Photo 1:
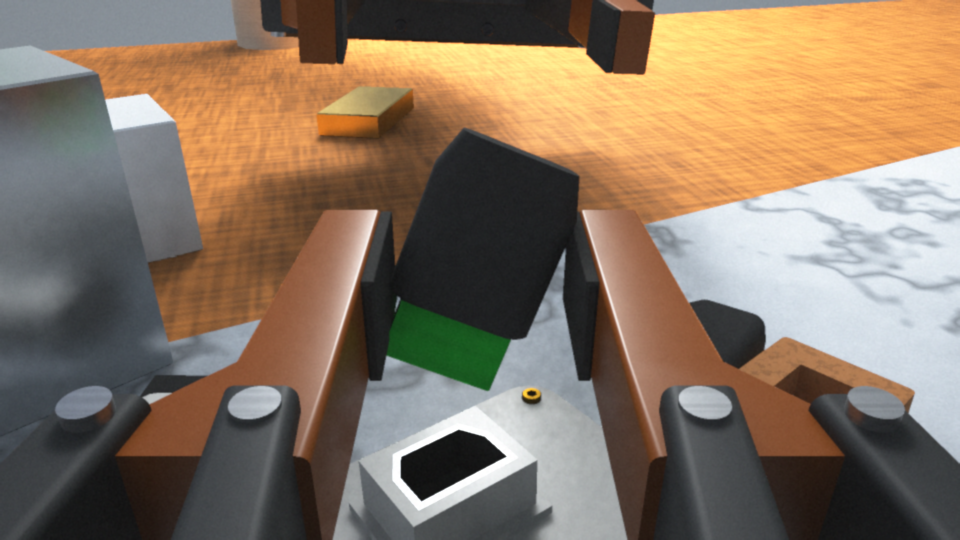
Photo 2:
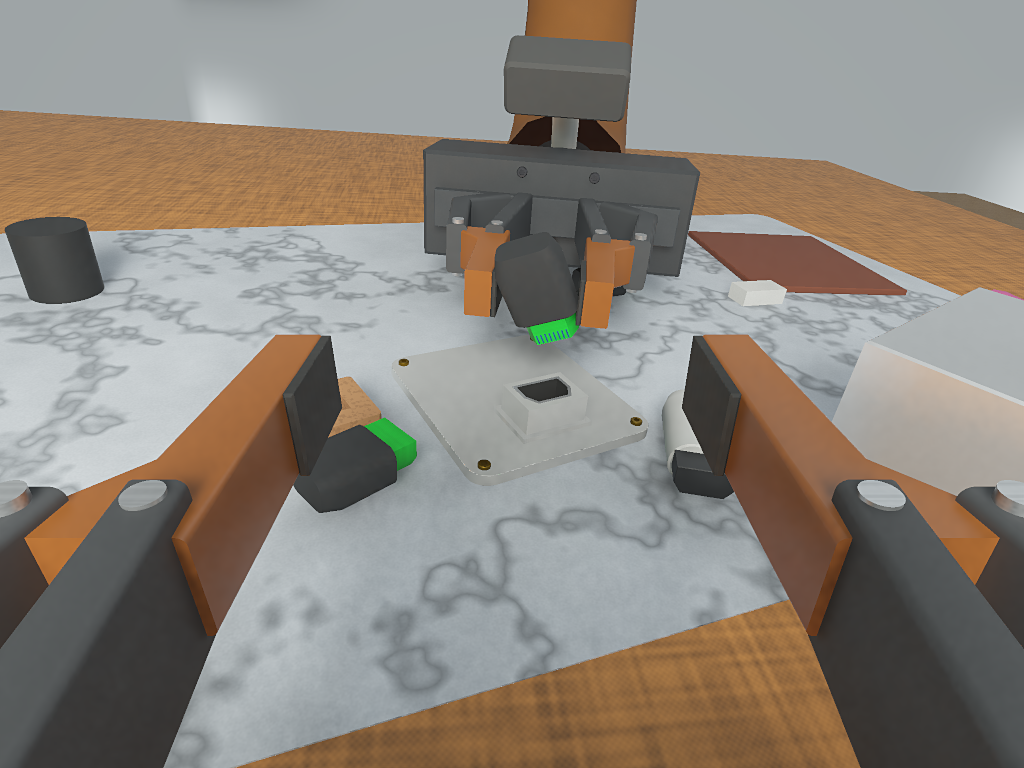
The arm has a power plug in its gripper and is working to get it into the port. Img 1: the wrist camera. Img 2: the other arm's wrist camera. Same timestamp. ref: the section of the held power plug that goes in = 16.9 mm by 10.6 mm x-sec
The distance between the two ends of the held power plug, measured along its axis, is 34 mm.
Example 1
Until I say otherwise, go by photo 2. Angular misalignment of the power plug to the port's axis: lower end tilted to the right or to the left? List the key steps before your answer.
Lower end at (555, 331)
30 mm back along its center line: (526, 258)
If it were straight, that would be at (565, 245)
The difference has a component of 37.3 px to the left
At about 3.21 px/mm, that's 37.3 / 3.21 = 11.6 mm
Its rear end leans asin(11.6 / 30) = 23° that way, so its lower end points to the right
So: Right
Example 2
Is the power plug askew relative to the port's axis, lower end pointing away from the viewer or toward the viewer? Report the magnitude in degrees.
14° away
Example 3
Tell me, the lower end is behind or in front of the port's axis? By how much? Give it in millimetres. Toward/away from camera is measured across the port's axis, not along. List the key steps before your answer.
Photo 2: lower end at (555, 331), port at (545, 390)
Photo 1: lower end at (435, 360), port at (447, 460)
Let g be the gap along the axis, d the offset away from photo 2's camera, and s the offset to the right in photo 2
s ≈ 0.8 mm
In photo 2 it looks 20.1 mm out along the axis: 0.86 g + 0.51 d = 20.1
In photo 1 it looks 15.0 mm out along the axis: 0.74 g - 0.67 d + 0.05 s = 15.0
Solving: g = 22.1 mm, d = 2.1 mm
So: 2.1 mm behind
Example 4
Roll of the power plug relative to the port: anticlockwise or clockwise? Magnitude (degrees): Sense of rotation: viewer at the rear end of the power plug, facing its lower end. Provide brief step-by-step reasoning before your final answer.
Across its lower end, its midline runs from (531, 337) to (579, 326)
Matched to the port, that would run from (535, 345) to (574, 318)
So it's rolled about 36° clockwise
So: 36° clockwise
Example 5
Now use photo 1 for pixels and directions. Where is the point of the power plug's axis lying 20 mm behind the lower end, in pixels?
(484, 241)
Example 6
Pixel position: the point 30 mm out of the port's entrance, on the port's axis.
(439, 308)
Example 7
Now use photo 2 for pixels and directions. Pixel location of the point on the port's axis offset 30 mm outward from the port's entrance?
(554, 312)
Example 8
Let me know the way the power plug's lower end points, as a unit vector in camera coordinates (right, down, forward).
[0.34, 0.70, 0.62]
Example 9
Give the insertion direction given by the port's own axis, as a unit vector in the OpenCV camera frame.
[-0.08, 0.86, 0.51]
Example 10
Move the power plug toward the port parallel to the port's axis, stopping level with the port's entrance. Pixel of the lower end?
(548, 387)
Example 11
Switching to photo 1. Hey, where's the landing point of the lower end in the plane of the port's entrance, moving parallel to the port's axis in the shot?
(442, 469)
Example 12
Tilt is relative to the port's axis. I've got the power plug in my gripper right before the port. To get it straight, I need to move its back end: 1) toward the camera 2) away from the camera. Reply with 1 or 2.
1
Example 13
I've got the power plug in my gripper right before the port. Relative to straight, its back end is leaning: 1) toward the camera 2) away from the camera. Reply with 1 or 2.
2
